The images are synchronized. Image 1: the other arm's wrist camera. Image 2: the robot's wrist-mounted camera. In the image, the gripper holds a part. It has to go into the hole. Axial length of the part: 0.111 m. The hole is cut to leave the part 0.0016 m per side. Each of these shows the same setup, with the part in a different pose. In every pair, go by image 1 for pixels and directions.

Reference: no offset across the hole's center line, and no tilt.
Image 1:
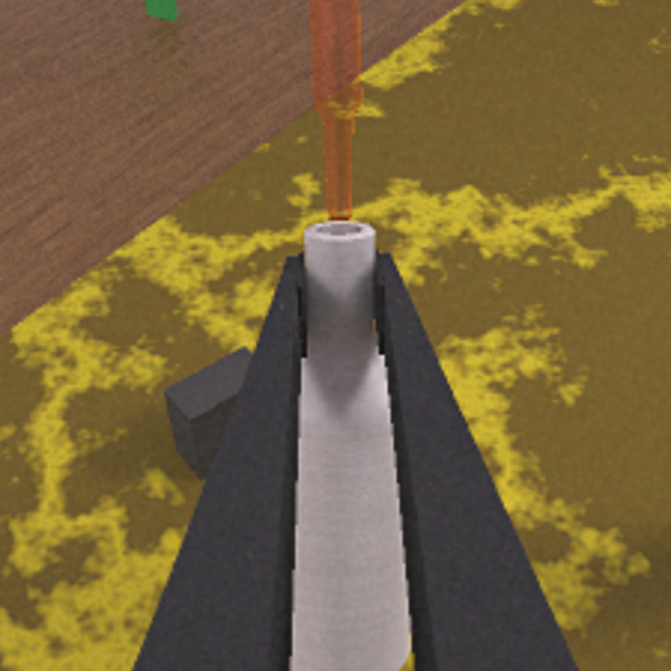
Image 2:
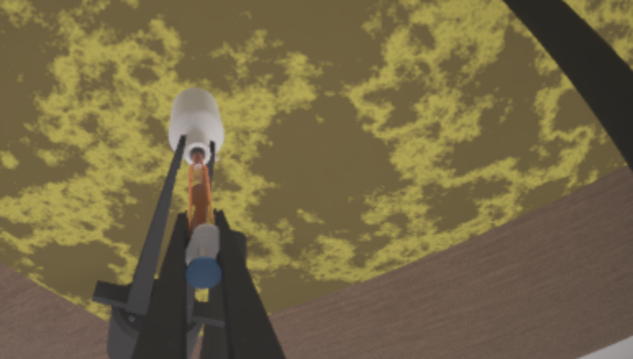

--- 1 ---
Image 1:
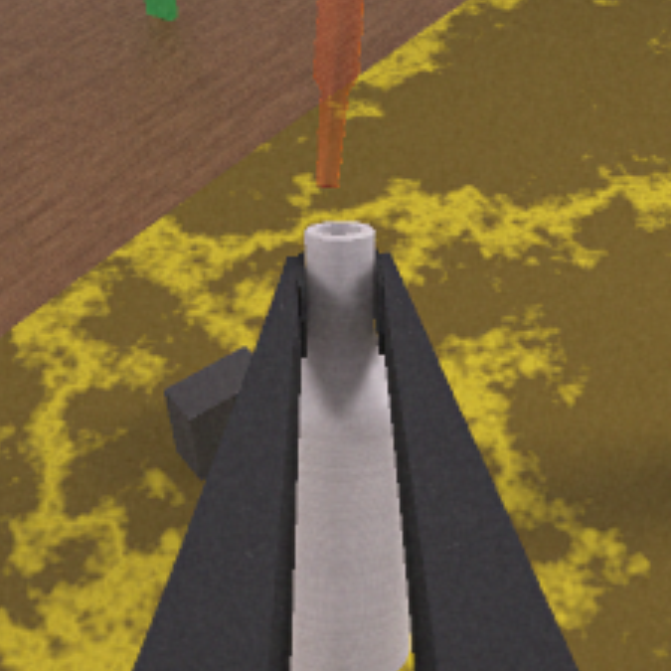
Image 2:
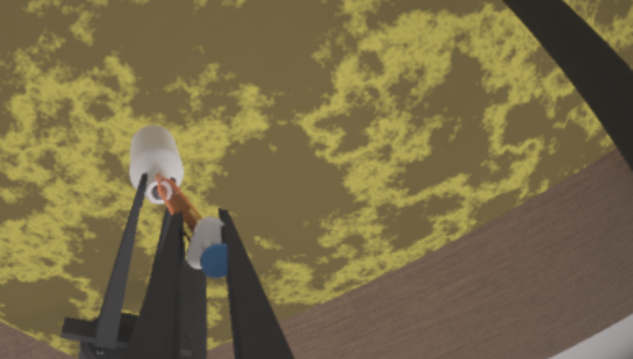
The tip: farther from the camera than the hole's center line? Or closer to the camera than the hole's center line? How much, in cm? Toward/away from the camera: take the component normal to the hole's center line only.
Farther, 1.04 cm
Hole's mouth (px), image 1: (339, 229)
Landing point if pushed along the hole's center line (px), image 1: (327, 217)
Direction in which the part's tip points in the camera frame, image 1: [-0.07, 0.98, 0.16]

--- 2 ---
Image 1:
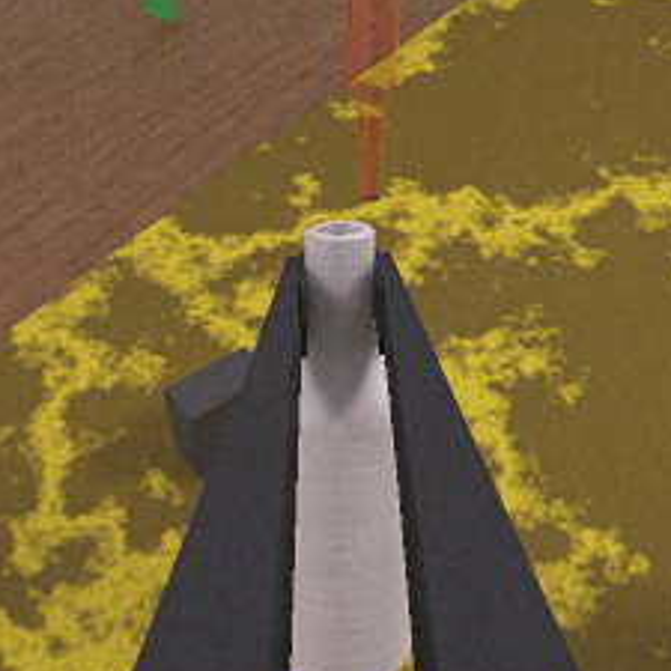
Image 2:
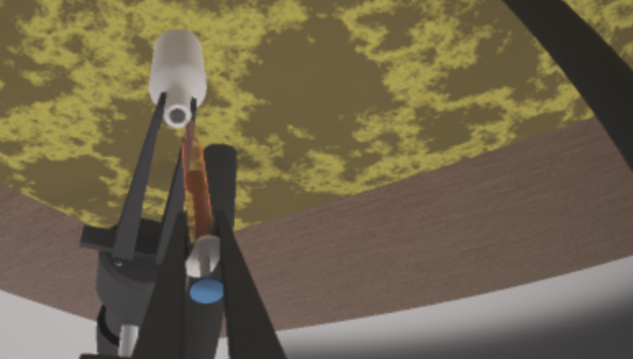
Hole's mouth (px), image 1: (339, 229)
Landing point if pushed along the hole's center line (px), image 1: (369, 228)
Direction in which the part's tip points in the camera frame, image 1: [-0.01, 0.97, 0.24]
